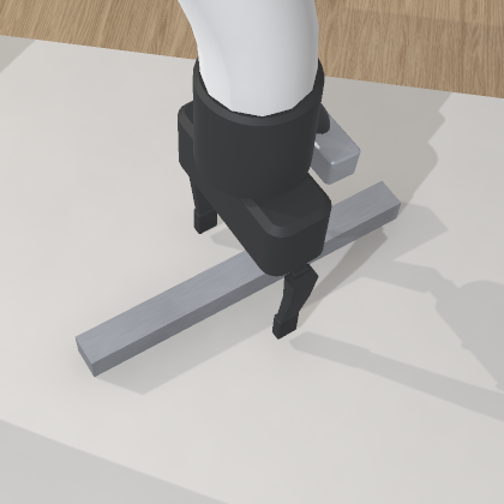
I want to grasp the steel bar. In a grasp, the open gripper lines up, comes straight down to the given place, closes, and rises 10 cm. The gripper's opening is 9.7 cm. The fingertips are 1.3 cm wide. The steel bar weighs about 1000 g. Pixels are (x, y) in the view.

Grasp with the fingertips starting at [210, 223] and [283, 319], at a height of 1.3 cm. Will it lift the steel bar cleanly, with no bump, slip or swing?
Yes.
